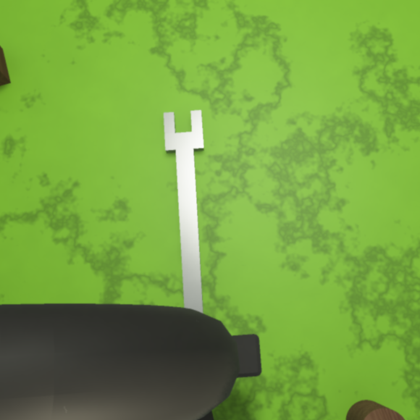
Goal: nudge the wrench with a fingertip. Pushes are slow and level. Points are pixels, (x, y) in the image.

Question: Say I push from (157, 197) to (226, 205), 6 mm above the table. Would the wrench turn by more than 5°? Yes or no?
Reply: Yes
